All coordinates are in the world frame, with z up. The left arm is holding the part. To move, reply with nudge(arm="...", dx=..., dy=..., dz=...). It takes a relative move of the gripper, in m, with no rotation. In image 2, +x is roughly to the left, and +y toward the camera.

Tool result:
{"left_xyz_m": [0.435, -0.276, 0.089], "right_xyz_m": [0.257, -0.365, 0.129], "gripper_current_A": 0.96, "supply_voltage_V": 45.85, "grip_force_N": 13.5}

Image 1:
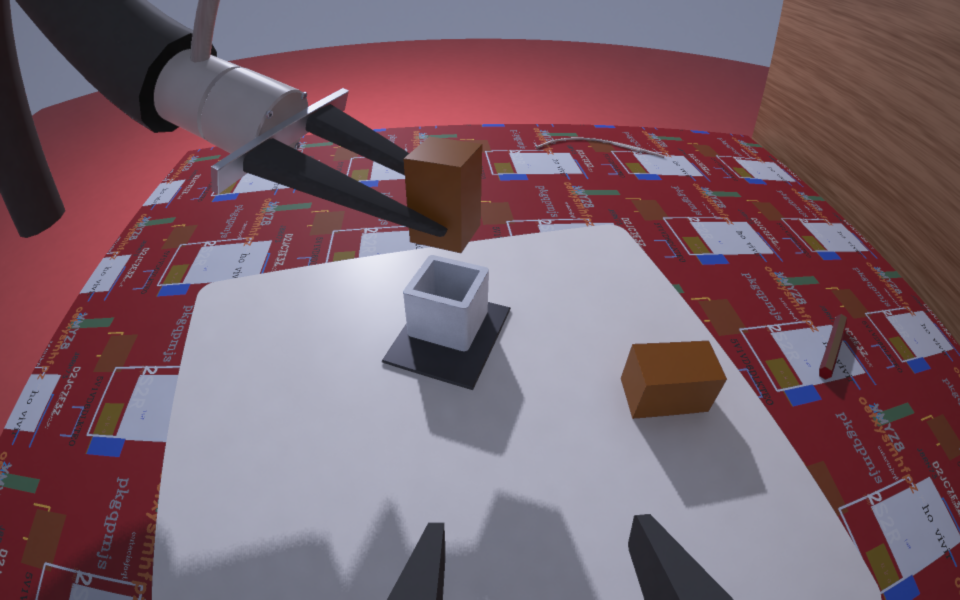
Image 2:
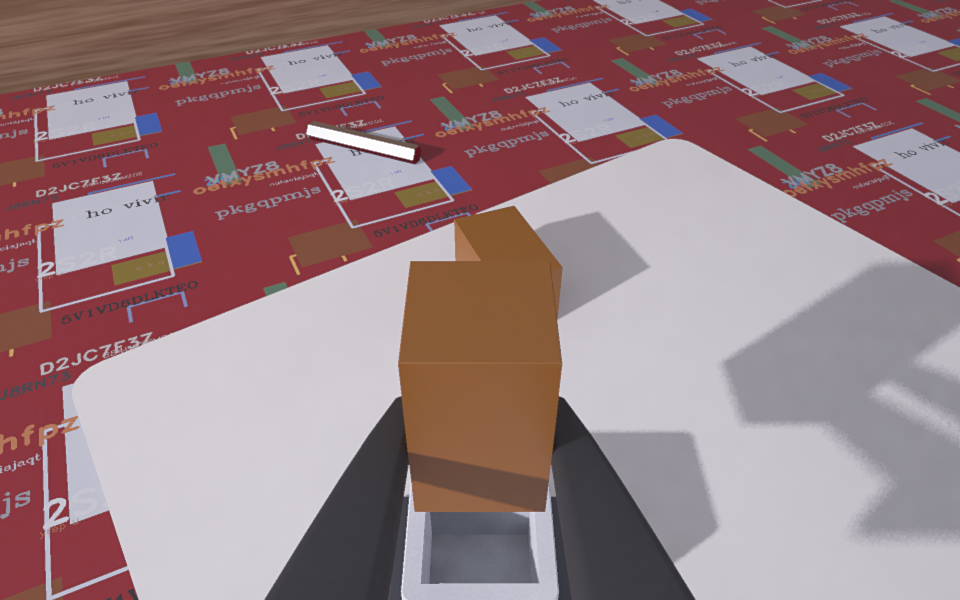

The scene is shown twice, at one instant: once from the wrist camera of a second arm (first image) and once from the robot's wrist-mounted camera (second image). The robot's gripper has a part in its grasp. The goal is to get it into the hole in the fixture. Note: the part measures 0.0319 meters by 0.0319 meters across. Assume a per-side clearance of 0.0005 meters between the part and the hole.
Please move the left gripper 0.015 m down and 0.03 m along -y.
nudge(arm="left", dx=0.000, dy=-0.030, dz=-0.015)
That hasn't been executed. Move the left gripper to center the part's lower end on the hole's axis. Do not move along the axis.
nudge(arm="left", dx=0.000, dy=0.000, dz=0.000)
